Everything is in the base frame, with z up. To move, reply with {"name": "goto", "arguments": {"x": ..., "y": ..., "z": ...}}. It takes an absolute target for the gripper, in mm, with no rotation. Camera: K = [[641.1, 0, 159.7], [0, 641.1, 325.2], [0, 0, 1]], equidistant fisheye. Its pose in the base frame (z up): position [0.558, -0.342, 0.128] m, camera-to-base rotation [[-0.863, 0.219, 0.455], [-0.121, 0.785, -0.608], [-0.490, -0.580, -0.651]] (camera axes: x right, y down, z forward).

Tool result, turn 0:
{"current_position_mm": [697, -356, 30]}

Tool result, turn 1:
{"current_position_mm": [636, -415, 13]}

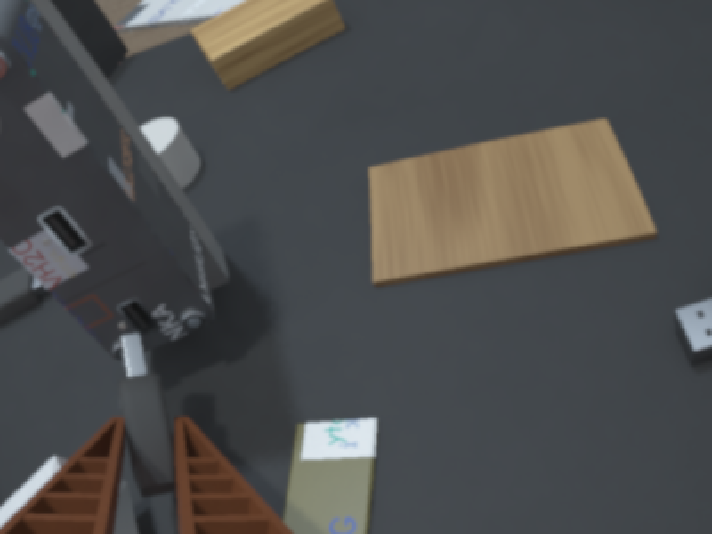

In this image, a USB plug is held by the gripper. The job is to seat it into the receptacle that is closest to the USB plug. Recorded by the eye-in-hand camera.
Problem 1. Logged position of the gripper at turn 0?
[697, -356, 30]
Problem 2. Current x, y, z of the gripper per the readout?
[636, -415, 13]
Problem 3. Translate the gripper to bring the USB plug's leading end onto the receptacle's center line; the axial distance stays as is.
{"name": "goto", "arguments": {"x": 634, "y": -416, "z": 11}}
